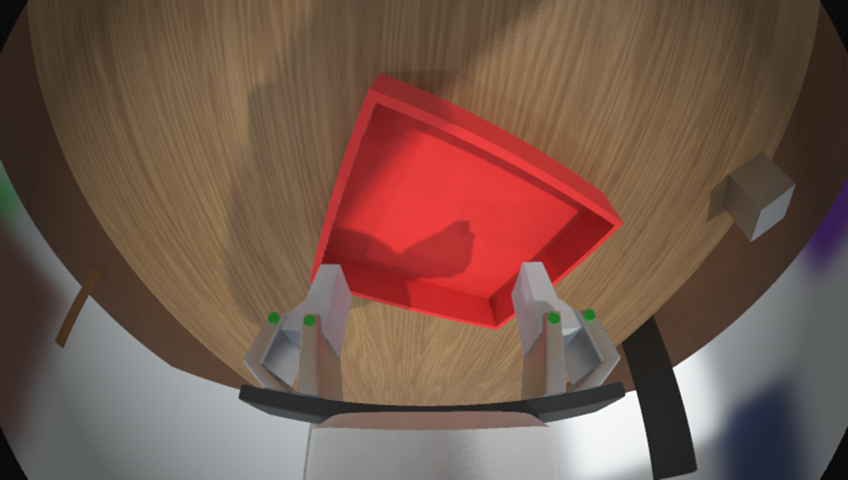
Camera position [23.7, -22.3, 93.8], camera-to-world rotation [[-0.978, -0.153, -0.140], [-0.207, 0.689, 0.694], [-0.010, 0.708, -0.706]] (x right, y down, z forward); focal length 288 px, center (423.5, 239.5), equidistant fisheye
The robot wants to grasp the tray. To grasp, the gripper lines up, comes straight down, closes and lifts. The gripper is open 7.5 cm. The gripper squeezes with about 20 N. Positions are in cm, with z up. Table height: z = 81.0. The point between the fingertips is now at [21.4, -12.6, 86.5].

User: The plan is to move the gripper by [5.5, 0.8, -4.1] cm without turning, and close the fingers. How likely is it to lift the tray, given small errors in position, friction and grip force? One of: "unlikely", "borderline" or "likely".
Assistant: likely

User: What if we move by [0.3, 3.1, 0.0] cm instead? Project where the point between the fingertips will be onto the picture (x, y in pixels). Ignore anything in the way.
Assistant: [411, 316]

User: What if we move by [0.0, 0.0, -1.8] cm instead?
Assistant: [431, 251]

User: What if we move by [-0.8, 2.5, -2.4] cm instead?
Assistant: [434, 275]

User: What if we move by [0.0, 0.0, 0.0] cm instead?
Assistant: [431, 281]
